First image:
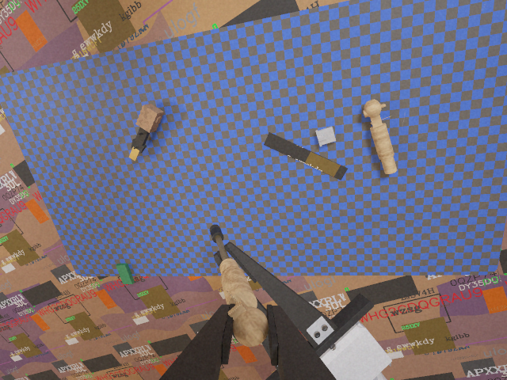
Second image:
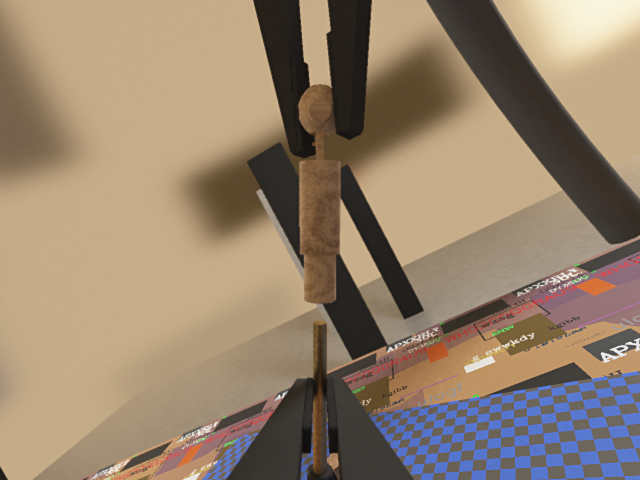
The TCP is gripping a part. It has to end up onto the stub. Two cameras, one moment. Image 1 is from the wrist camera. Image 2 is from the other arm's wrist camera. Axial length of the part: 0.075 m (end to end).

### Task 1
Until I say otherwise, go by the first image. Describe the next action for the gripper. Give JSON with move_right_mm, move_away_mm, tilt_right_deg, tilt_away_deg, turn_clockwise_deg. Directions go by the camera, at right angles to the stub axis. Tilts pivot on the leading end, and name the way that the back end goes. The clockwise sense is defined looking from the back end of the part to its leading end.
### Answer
{"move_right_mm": 0.0, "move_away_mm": 0.0, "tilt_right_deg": 0, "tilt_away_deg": 0, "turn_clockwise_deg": 0}
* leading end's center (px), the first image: (228, 266)
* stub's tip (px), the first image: (226, 262)
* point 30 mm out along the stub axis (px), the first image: (233, 280)
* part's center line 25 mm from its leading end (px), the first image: (234, 283)
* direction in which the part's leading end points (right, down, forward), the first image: [-0.22, -0.12, 0.97]
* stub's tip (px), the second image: (319, 322)
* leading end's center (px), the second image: (320, 299)
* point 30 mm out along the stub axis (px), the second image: (319, 240)
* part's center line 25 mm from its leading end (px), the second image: (320, 231)
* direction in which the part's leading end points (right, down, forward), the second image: [0.00, 1.00, 0.09]
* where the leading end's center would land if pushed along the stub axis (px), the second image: (320, 322)
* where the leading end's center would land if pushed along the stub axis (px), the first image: (226, 262)
